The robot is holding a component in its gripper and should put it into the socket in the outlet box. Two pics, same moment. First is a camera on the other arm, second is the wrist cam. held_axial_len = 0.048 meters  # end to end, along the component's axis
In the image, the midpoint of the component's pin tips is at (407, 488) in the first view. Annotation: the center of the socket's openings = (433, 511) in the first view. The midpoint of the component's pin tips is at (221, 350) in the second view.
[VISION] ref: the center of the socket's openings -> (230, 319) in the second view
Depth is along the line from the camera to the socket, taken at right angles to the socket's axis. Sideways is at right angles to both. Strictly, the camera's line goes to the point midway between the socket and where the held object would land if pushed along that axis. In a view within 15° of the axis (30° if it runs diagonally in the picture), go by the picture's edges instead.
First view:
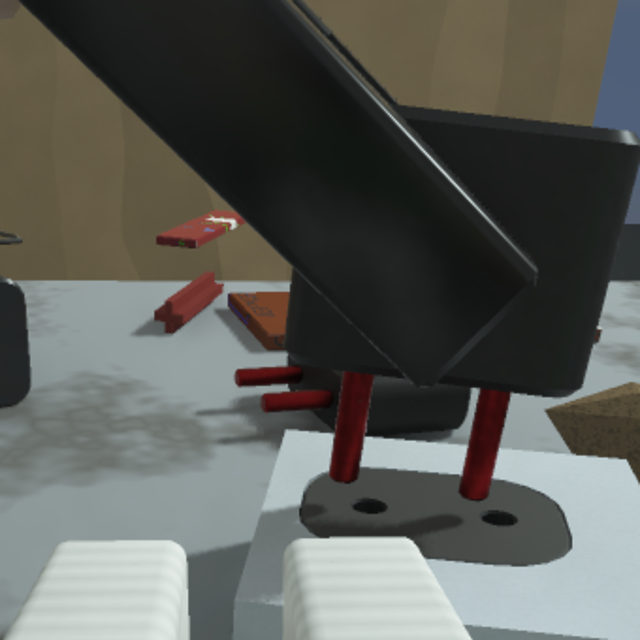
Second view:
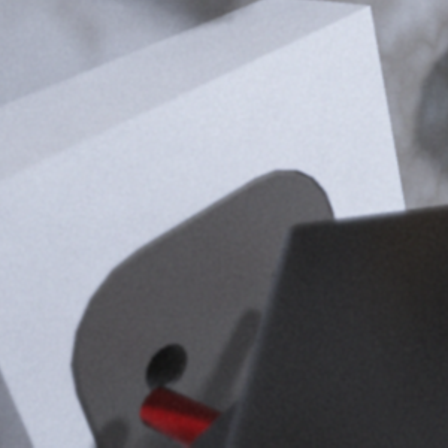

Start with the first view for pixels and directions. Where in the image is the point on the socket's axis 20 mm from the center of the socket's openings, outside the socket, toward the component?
(454, 377)
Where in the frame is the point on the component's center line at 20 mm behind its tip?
(433, 348)
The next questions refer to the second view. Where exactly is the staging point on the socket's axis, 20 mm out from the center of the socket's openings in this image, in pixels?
(347, 378)
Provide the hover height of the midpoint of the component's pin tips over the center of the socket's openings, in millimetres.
3.3
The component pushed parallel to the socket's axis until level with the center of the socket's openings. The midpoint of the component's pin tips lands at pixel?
(203, 341)
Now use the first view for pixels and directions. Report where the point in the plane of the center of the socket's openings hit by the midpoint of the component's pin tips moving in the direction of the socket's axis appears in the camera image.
(404, 509)
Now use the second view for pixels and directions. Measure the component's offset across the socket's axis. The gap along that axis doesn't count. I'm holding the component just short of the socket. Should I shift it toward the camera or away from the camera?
I should shift it away from the camera.
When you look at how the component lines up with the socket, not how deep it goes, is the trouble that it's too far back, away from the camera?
No
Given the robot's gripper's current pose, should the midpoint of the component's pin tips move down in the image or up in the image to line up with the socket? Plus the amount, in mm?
3.6 mm up
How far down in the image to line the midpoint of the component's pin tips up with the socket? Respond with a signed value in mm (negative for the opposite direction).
-3.6
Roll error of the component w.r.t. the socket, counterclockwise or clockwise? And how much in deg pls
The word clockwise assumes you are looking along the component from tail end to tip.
1° counterclockwise
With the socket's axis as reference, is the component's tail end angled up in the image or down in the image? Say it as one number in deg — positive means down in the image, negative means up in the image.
-5
